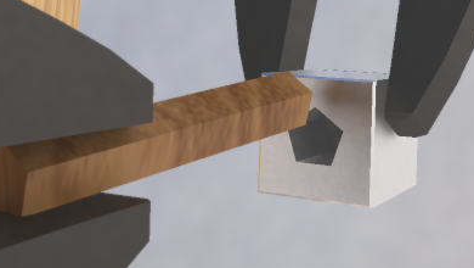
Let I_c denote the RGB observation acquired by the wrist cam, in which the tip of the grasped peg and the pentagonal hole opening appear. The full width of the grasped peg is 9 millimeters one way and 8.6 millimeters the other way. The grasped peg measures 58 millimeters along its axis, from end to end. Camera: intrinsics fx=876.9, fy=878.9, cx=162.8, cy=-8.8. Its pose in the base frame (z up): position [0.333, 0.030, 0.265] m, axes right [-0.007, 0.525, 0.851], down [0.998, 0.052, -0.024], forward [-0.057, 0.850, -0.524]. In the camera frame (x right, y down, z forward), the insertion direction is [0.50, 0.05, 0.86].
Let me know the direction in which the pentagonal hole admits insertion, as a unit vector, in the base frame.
[0.00, 1.00, -0.03]
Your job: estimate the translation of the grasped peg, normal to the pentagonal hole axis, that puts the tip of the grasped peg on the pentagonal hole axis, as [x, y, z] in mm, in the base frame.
[7.2, 0.0, 0.0]
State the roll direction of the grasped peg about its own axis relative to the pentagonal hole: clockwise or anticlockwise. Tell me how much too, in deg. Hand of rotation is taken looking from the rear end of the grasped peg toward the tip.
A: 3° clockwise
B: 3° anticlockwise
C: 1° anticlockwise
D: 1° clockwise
B
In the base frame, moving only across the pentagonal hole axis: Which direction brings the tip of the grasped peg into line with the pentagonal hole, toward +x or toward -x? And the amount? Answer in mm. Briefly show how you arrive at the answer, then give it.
Move toward the bottom of the picture ≈ 7.0 mm, along [0.97, 0.01, 0.23]
Move away from the viewer ≈ 1.7 mm, along [0.23, -0.03, -0.97]
x: 7.0 × 0.97 + 1.7 × 0.23 = 7.2 mm
=> +x, 7.2 mm
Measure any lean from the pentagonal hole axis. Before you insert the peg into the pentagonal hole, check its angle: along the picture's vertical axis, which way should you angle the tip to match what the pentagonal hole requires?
Down
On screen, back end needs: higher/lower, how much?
Higher, 4°
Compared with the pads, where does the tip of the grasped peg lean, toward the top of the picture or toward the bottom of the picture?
up
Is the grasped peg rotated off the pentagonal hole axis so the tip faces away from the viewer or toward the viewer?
toward
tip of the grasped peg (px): (289, 99)
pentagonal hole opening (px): (314, 138)
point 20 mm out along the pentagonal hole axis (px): (268, 150)
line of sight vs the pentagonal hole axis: 21°
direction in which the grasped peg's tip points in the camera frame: [0.67, -0.07, 0.74]
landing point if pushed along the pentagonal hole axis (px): (313, 96)
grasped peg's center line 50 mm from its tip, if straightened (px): (122, 124)
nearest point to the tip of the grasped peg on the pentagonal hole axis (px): (289, 144)
